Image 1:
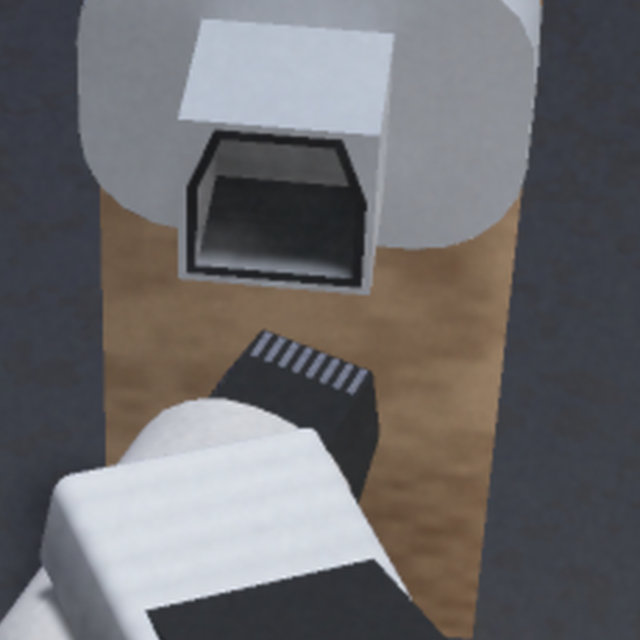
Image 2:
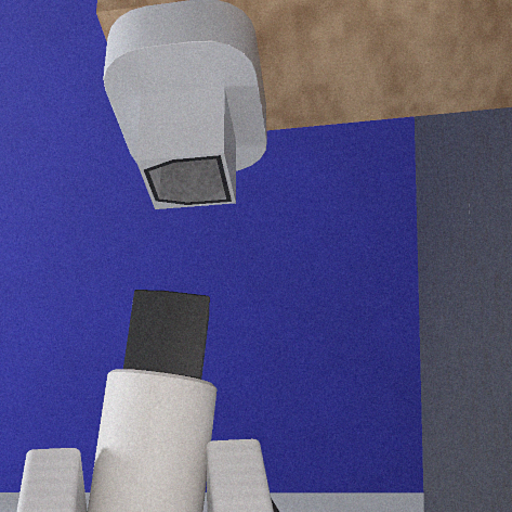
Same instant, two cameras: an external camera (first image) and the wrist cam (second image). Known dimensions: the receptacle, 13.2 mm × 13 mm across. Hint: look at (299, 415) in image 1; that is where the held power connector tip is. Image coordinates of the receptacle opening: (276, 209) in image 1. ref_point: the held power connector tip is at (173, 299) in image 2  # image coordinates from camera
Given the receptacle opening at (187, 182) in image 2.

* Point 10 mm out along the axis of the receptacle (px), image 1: (262, 281)
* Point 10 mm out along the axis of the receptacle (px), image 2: (185, 227)
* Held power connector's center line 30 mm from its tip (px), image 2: (148, 483)
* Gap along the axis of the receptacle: 0.0271 m
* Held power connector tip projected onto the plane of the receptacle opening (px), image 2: (178, 168)
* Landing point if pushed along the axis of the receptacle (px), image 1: (332, 206)

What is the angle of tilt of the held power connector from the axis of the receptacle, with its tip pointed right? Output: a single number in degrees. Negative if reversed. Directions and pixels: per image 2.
5

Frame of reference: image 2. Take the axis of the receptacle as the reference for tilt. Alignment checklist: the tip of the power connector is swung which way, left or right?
right

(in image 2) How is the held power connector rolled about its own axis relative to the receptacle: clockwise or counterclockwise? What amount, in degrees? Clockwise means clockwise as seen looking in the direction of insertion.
Clockwise, 10 deg

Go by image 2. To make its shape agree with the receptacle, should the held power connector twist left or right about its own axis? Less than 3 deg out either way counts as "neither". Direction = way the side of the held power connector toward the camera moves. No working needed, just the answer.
Left

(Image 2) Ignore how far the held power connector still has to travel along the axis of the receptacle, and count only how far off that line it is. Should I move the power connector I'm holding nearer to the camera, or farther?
I should move it farther.

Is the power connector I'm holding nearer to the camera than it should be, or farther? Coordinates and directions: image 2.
It's nearer than it should be.

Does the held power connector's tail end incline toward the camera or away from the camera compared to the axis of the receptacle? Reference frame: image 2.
Away

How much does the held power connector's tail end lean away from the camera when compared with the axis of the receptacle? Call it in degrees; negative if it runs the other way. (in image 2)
15

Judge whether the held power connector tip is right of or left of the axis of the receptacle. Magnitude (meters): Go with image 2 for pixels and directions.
Left, 0.0017 m

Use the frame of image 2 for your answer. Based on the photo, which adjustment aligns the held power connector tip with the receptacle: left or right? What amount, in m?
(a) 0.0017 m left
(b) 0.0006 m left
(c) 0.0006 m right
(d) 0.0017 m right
d
